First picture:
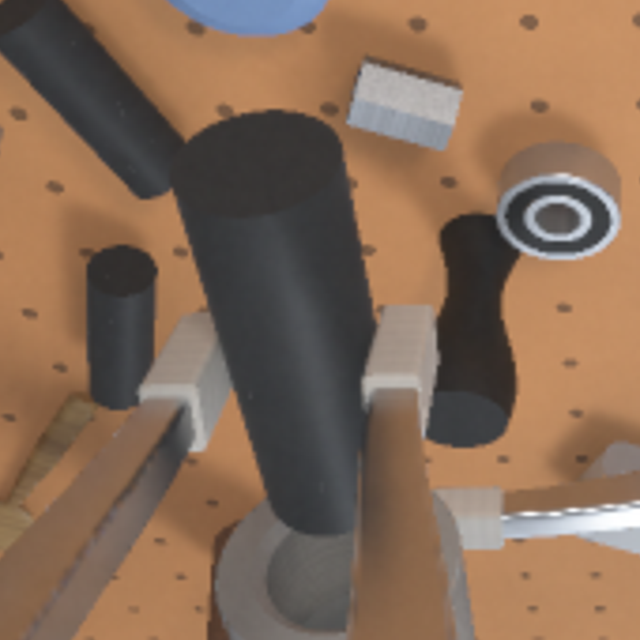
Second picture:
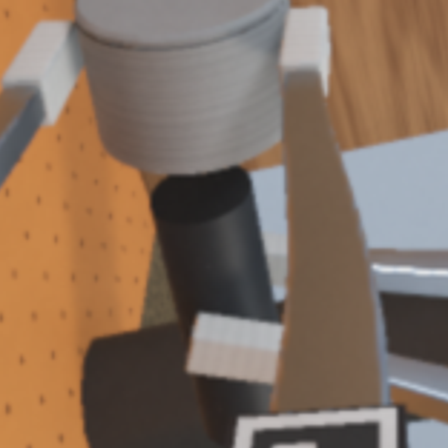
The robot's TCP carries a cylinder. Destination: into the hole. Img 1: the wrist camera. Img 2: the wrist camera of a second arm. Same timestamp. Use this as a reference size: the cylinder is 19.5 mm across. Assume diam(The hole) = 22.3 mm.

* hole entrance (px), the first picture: (339, 559)
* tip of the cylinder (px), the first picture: (336, 479)
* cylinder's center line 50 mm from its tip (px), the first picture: (271, 219)
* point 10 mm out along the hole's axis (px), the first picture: (329, 516)
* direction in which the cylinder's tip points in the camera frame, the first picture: [0.00, 0.74, 0.67]
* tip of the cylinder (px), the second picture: (201, 191)
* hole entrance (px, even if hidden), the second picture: (201, 116)
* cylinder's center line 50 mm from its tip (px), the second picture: (242, 380)
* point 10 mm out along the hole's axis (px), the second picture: (208, 160)
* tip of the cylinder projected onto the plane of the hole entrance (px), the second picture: (189, 121)
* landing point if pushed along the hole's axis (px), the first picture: (351, 548)
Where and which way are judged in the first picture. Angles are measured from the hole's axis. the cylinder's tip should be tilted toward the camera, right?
yes
